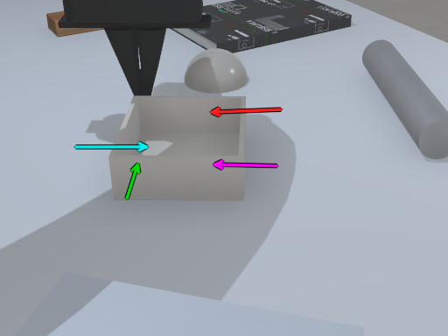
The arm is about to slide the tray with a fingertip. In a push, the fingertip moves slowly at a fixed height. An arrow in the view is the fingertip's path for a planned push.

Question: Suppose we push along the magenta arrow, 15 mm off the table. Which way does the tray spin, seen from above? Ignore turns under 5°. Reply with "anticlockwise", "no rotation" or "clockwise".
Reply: clockwise
